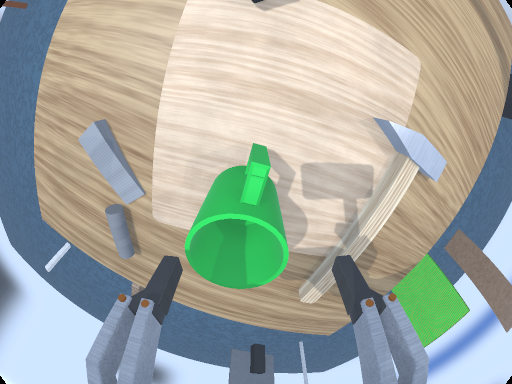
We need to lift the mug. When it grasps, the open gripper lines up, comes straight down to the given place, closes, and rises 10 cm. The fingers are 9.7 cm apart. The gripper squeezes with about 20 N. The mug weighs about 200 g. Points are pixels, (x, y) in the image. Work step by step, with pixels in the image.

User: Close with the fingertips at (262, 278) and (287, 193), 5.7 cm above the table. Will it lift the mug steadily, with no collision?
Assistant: Way in: clear.
The fingers overlap it by 3.3 cm from their tips.
They meet a corner or a slope.
That's too steep for friction to hold.
Answer: No.
